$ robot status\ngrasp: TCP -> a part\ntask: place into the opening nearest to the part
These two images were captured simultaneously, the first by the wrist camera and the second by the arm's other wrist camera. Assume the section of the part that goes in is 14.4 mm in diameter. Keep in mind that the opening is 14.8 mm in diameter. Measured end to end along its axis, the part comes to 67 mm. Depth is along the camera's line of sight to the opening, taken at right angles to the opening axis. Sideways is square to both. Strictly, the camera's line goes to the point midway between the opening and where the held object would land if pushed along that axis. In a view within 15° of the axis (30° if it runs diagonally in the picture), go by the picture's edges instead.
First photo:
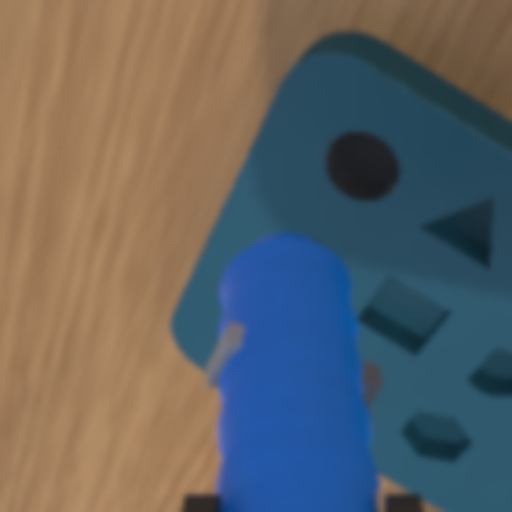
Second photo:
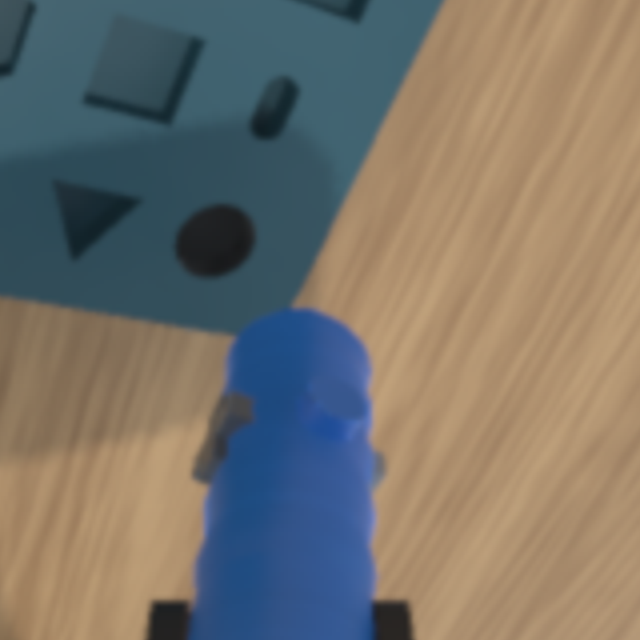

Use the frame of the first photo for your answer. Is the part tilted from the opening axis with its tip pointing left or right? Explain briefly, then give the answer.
Tip at (284, 267)
30 mm back along its center line: (292, 397)
If it were straight, that would be at (212, 385)
The difference has a component of 74.1 px right
At about 7.06 px/mm, that's 74.1 / 7.06 = 10.5 mm
Its rear end leans asin(10.5 / 30) = 20° that way, so its tip points left
Final answer: left

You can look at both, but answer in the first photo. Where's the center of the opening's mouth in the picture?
(361, 167)

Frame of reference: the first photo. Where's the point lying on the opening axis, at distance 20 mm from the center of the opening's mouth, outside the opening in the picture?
(329, 223)

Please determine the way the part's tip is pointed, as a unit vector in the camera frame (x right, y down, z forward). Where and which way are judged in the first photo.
[-0.05, -0.70, 0.71]

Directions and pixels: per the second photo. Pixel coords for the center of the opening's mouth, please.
(215, 241)

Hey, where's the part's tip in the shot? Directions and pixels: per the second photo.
(299, 345)

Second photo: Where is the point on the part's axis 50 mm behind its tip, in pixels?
(283, 599)

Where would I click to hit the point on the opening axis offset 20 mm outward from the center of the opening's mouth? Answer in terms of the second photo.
(251, 300)

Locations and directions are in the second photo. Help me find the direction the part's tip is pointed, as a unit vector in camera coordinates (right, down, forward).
[0.05, -0.67, 0.74]

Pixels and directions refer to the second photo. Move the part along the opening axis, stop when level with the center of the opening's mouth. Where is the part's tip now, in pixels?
(232, 237)

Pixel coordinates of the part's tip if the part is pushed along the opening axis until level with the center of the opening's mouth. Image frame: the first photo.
(346, 165)
